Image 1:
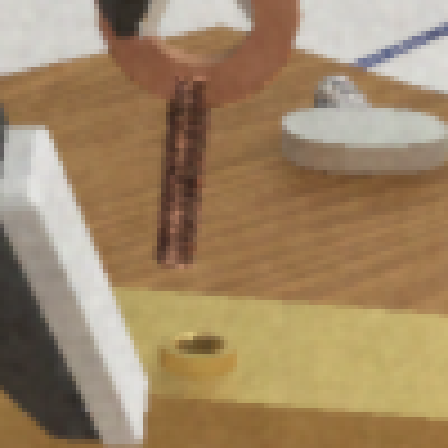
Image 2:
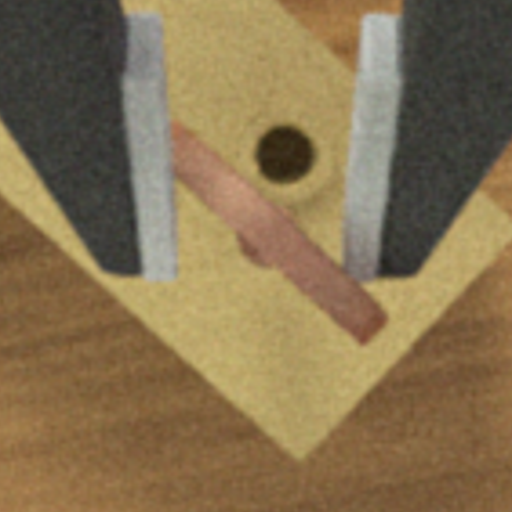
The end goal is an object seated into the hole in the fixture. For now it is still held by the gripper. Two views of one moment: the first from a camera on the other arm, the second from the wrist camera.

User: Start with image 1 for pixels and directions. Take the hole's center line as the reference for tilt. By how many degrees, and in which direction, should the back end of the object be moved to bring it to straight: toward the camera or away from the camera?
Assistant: 4.9°, away from the camera
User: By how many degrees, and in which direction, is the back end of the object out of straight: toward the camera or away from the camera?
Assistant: 4.9°, toward the camera
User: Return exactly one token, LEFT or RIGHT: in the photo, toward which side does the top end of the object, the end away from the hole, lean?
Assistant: RIGHT
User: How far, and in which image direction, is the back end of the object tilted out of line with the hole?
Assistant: 3.6° to the right
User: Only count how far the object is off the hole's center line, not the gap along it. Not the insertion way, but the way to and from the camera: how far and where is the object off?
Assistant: 7 mm too far from the camera
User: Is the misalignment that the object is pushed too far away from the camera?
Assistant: Yes
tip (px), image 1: (175, 260)
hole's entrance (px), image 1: (198, 343)
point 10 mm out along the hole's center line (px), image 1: (200, 261)
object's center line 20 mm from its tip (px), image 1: (190, 99)
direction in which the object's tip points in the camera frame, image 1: [-0.17, 0.85, 0.50]
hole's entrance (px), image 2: (284, 156)
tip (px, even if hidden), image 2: (267, 241)
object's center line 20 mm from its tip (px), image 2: (267, 236)
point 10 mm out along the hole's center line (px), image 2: (286, 160)
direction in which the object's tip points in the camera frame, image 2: [0.01, -0.02, 1.00]
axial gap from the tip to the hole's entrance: 7 mm
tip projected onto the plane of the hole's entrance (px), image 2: (267, 234)
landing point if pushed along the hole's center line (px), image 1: (173, 319)
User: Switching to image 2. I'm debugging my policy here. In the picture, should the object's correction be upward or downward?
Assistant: Upward
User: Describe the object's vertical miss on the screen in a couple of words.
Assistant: Too far down
